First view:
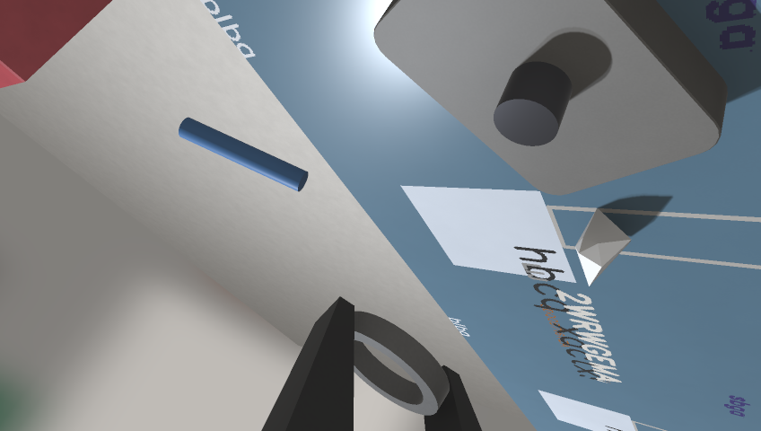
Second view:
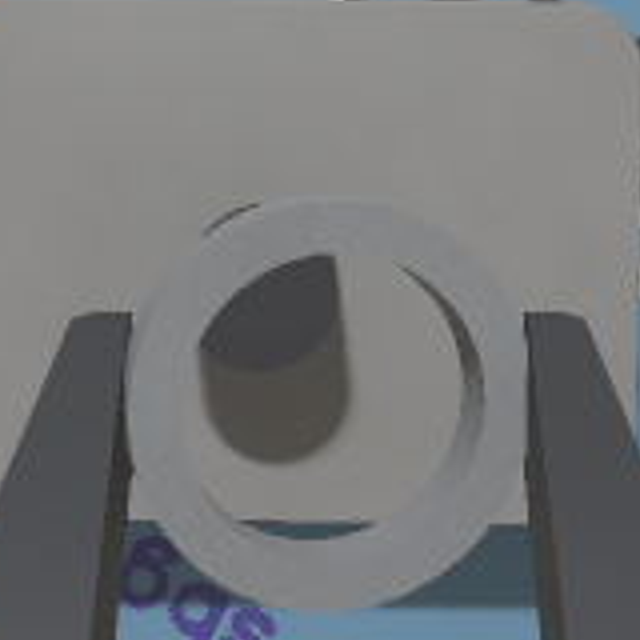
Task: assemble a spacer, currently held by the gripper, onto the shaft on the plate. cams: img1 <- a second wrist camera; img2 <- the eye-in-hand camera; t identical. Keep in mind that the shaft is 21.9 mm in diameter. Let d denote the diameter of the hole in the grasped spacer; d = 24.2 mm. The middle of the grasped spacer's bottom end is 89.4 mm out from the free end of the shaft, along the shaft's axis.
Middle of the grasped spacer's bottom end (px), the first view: (395, 354)
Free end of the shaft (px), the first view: (524, 123)
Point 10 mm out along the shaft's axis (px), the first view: (516, 145)
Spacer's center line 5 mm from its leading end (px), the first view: (384, 369)
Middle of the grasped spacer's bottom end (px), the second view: (319, 393)
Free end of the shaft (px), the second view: (258, 292)
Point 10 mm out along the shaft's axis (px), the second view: (255, 300)
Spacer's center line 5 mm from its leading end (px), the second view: (333, 405)
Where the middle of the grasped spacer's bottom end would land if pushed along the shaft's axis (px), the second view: (323, 277)
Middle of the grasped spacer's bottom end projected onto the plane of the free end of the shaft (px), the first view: (502, 109)
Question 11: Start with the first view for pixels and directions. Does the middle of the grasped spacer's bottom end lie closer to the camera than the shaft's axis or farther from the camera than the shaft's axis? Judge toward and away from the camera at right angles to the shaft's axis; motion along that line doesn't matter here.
Closer
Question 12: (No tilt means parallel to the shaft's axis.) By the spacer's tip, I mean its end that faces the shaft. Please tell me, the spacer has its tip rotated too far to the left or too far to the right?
Too far to the right.
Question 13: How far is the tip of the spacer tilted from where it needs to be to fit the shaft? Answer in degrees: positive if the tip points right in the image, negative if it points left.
+11°
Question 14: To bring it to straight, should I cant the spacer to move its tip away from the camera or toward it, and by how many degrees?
Tip toward the camera, 8°
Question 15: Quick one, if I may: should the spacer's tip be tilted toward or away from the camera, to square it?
Toward
